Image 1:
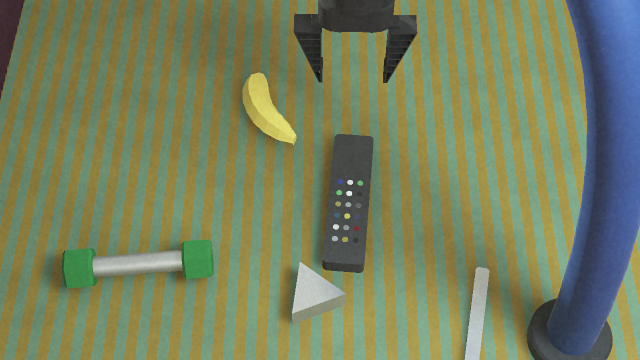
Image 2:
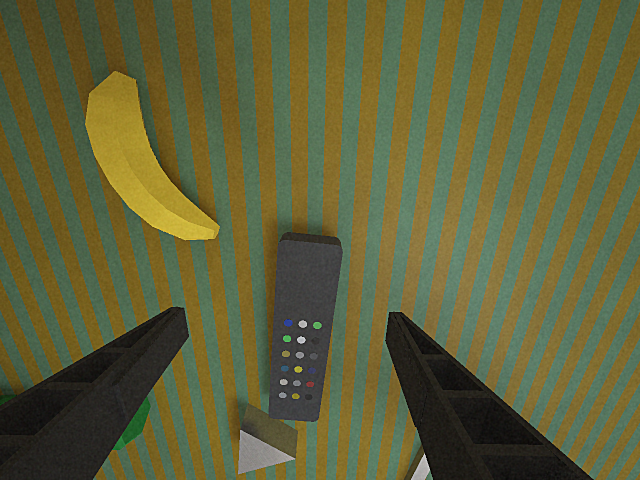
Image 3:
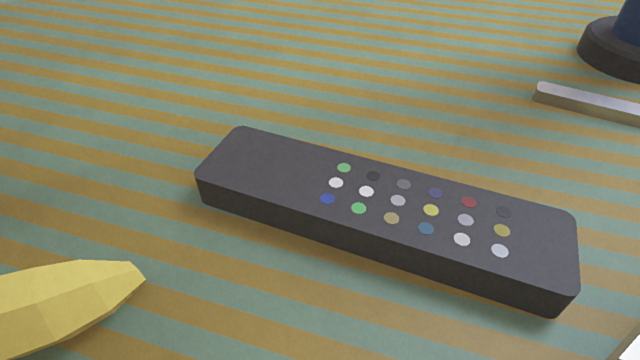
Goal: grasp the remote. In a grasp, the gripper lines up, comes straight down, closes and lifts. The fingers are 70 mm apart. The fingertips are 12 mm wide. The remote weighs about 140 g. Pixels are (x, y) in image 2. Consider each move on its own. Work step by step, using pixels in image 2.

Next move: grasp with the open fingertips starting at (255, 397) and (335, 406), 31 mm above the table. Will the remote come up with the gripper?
Way in: clear.
Between the pads: nothing. They close 11 mm short of it.
Answer: No.

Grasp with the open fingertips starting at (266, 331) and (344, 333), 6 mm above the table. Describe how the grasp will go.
Way in: clear.
The fingers overlap it by 14 mm from their tips.
Width at the pads: 48 mm
Once gripped, the pads press on it head-on.
Weight: about 140 g
Center of mass: (301, 335), 1 mm horizontally from the middle of where it's gripped
The pads can hold that.
Answer: It's held firmly, and lifts cleanly.

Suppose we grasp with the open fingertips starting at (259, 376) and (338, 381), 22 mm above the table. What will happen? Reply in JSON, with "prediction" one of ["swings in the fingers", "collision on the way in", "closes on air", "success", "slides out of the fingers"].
Way in: clear.
Between the pads: nothing. They close 2 mm short of it.
Answer: {"prediction": "closes on air"}

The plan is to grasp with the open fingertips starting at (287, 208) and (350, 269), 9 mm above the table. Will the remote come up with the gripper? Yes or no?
Way in: clear.
The fingers overlap it by 10 mm from their tips.
They only catch its edge, so the first finger pushes it aside.
Answer: No

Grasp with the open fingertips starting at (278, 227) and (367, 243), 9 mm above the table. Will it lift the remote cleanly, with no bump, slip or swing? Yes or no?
Way in: clear.
The fingers overlap it by 10 mm from their tips.
They only catch its edge, so the first finger pushes it aside.
Answer: No

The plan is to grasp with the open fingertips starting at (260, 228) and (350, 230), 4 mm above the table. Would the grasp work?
Way in: clear.
The fingers overlap it by 15 mm from their tips.
They only catch its edge, so the first finger pushes it aside.
Answer: No
